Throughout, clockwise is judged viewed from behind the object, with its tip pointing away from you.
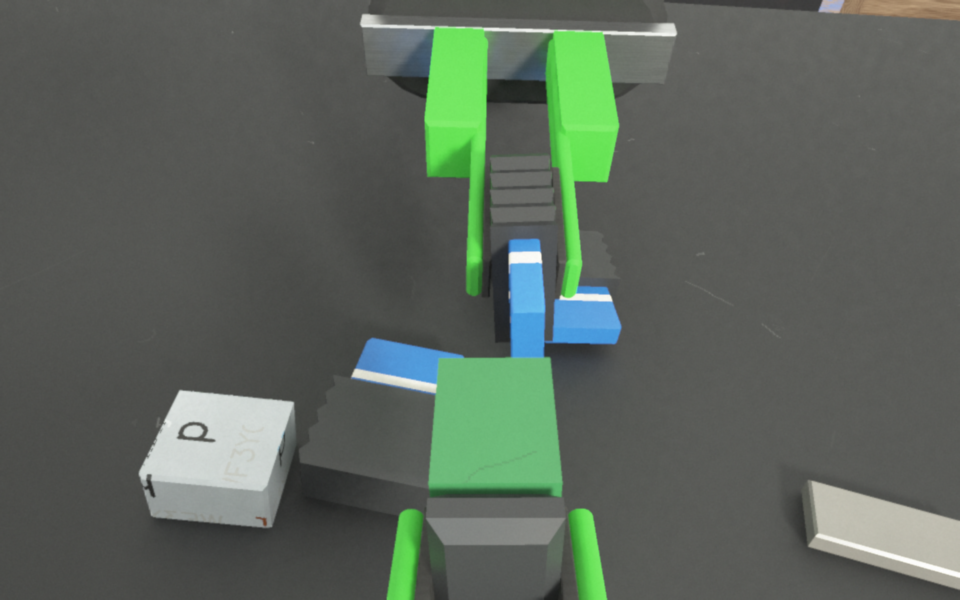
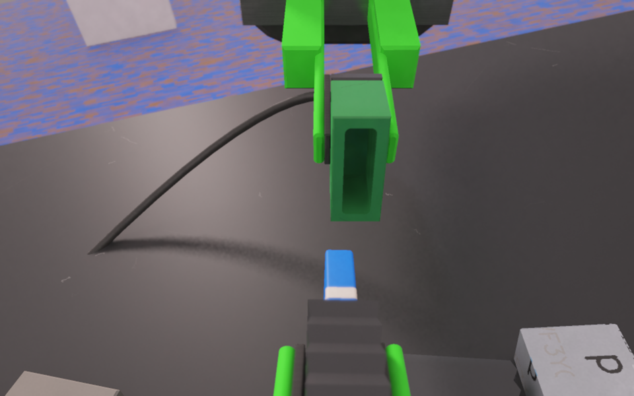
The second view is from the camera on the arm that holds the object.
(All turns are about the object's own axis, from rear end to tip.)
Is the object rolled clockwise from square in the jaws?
yes
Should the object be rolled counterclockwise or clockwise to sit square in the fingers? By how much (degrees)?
counterclockwise, 4 degrees
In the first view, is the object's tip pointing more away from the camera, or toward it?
toward
